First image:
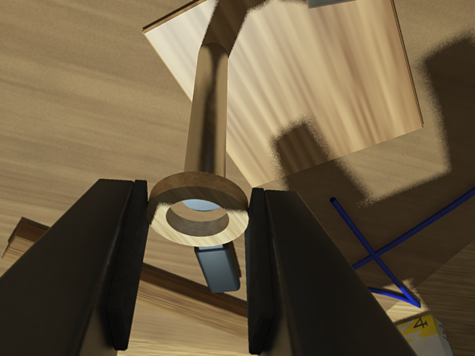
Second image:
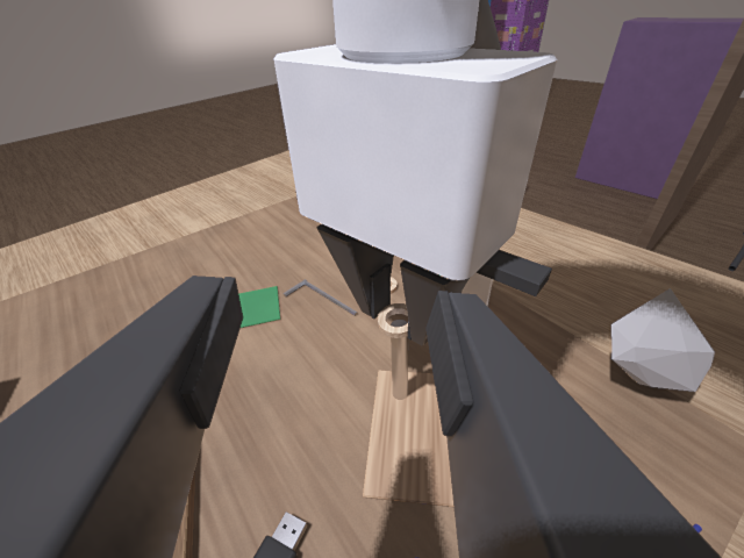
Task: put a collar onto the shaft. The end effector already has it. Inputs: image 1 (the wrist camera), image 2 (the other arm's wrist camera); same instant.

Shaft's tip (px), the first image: (202, 197)
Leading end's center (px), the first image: (199, 203)
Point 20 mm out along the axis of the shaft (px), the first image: (197, 276)
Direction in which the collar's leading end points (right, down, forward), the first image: [0.02, -0.75, 0.66]
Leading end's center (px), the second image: (398, 322)
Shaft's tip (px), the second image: (399, 326)
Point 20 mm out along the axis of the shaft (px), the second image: (399, 298)
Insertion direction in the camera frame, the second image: [0.05, 0.78, 0.63]
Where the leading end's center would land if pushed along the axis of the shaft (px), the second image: (398, 325)
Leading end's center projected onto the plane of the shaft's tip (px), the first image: (199, 196)
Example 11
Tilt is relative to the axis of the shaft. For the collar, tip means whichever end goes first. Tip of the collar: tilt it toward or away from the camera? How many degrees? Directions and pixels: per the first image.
Away, 4°
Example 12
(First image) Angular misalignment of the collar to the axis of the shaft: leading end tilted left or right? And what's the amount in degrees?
Right, 1°
